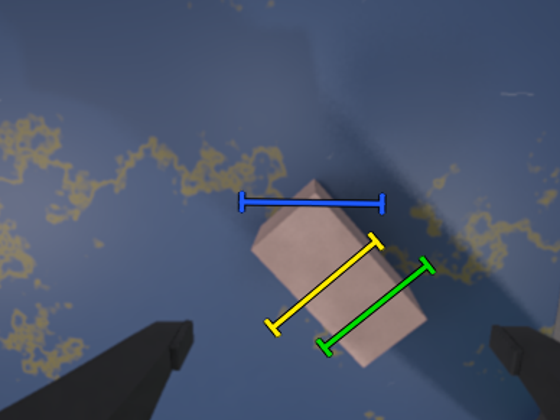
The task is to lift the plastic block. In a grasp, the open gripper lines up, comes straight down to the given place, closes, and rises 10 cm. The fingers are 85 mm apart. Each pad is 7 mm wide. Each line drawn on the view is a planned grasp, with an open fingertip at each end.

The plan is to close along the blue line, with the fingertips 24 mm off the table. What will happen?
It slips out as the fingers close.
